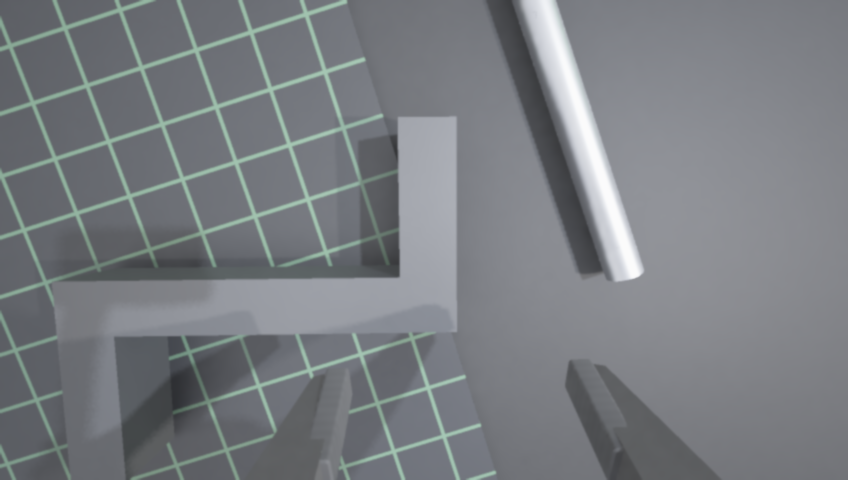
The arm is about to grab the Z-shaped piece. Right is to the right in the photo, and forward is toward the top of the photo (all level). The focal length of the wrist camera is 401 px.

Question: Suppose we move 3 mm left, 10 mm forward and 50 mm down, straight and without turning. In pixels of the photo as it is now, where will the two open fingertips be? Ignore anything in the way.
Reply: [362, 306] and [515, 300]

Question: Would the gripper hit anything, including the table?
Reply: Yes
